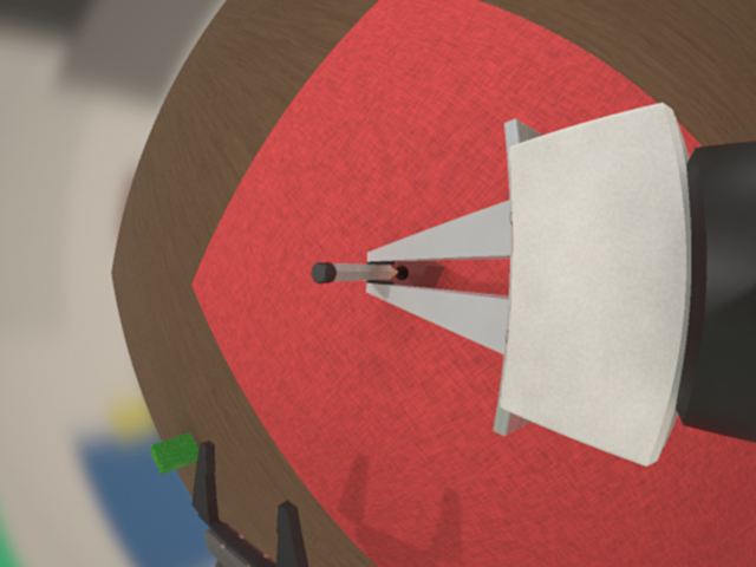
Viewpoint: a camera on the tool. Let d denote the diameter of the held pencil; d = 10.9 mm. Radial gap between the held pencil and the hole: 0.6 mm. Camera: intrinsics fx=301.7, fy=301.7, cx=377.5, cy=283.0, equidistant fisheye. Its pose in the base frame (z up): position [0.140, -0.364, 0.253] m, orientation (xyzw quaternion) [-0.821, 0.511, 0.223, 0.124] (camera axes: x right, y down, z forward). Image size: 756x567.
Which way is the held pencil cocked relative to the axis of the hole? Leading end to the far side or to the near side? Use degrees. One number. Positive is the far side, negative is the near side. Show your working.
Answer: If it were straight, the held pencil would be seen about 26° from end-on
It's seen about 26° from end-on
Its back end leans 26 - 26 = 0°
Answer: 0

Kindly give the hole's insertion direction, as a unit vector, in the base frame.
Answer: [0.00, 0.00, -1.00]

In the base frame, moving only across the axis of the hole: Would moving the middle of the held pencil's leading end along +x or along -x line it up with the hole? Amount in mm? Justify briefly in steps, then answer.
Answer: Move toward the bottom of the picture ≈ 0.4 mm, along [-0.91, -0.42, 0.00]
Move to the far side ≈ 0.3 mm, along [-0.42, 0.91, 0.00]
x: 0.4 × -0.91 + 0.3 × -0.42 = -0.5 mm
Answer: -x, 0.5 mm

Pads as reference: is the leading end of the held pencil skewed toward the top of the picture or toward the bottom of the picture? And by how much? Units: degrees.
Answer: up, 1 deg

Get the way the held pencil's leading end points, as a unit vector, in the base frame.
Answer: [0.01, 0.00, -1.00]

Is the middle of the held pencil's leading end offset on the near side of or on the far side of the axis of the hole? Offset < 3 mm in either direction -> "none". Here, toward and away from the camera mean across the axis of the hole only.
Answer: none

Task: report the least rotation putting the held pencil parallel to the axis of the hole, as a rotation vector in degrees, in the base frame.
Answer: [0, 1, 0]
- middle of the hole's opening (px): (401, 273)
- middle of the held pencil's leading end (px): (397, 272)
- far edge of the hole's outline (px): (394, 272)
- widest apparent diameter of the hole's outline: 16 px
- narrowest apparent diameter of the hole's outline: 14 px
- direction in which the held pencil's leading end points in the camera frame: [0.49, -0.03, 0.87]
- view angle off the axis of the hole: 25 deg
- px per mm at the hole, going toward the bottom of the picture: 1.3
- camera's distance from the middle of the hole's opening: 23.2 cm
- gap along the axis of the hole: 7.8 mm
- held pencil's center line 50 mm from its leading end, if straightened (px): (361, 271)
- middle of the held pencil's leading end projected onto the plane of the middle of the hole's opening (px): (402, 272)
